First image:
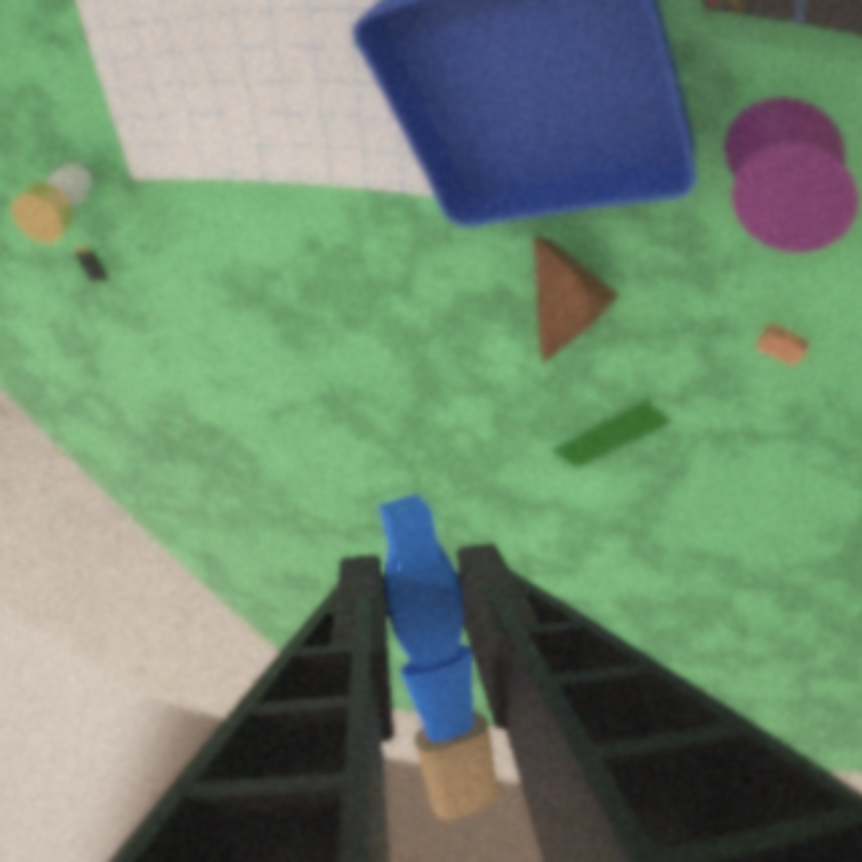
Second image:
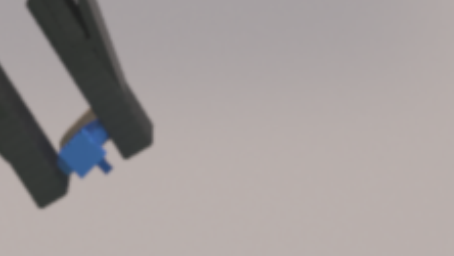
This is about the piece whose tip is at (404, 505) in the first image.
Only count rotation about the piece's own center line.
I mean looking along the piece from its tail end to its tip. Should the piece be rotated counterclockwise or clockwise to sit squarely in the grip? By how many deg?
Counterclockwise, 13.0°
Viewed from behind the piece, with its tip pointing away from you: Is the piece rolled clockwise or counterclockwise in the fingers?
Clockwise
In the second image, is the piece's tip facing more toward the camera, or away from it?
Toward
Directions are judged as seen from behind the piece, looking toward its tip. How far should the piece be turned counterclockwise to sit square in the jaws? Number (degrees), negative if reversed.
13.0
